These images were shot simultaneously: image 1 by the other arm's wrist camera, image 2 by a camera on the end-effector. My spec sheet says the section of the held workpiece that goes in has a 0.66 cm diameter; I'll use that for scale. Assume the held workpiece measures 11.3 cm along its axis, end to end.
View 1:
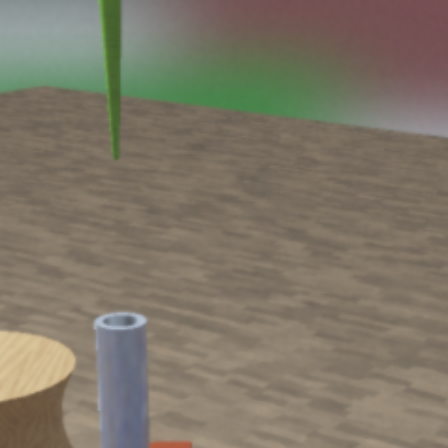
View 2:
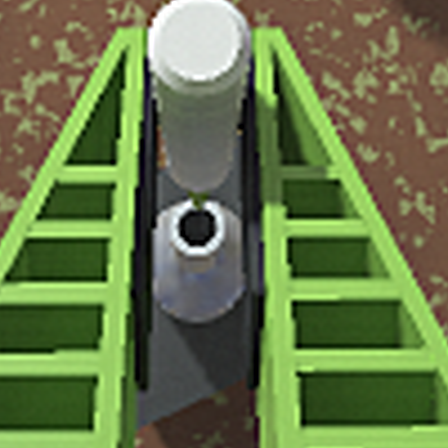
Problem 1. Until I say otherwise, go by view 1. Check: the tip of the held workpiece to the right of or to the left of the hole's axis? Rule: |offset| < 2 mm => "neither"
neither
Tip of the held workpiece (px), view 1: (116, 159)
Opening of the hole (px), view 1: (120, 320)
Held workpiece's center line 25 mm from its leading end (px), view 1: (111, 33)
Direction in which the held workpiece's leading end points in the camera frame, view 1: [-0.01, 0.92, 0.39]
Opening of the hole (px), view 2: (197, 227)
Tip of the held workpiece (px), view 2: (198, 207)
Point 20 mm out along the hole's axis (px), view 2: (197, 215)
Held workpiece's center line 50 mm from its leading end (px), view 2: (199, 162)
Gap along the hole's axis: 35.2 mm
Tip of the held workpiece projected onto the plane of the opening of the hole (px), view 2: (198, 228)
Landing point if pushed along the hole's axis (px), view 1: (122, 321)
